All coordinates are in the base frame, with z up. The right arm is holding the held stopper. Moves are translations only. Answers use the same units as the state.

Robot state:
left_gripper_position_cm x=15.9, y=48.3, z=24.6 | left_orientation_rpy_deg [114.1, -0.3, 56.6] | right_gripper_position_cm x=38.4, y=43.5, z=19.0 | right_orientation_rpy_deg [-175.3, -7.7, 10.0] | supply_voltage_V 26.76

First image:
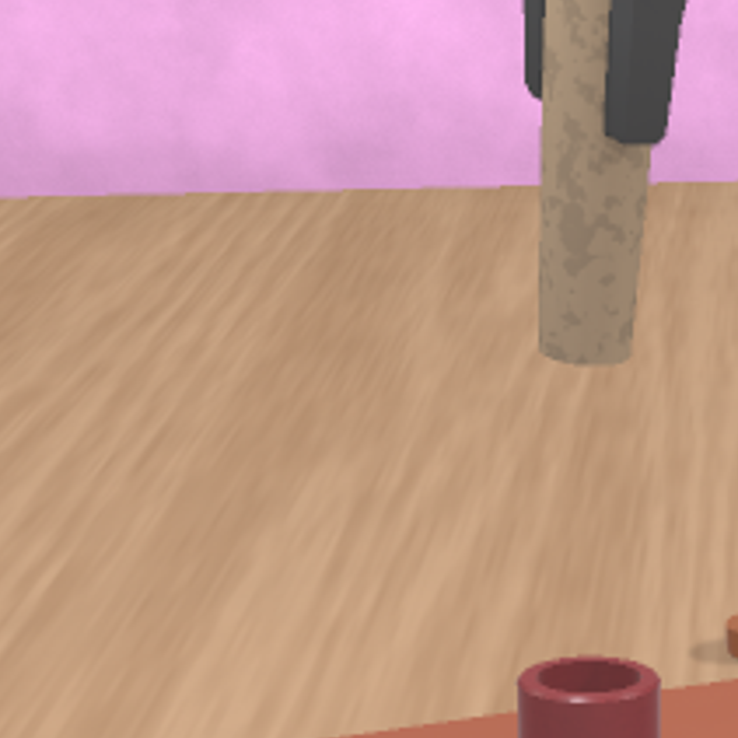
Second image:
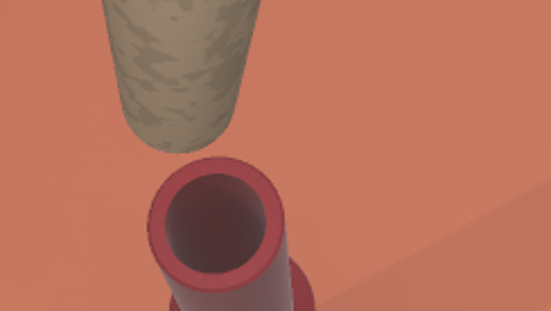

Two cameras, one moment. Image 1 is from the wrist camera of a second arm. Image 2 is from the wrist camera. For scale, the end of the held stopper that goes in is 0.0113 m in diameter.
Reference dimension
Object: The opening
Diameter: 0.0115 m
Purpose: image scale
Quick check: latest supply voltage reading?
26.76 V
